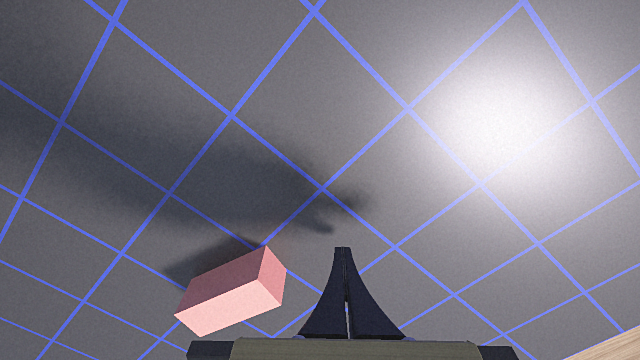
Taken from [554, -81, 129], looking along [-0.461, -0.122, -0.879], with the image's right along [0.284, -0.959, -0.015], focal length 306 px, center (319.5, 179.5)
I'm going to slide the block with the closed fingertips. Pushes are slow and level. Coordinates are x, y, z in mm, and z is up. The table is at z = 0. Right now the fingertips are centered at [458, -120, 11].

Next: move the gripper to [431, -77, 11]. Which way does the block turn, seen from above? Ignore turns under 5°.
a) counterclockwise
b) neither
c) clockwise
a

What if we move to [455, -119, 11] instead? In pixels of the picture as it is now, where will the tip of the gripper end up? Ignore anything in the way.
[338, 253]
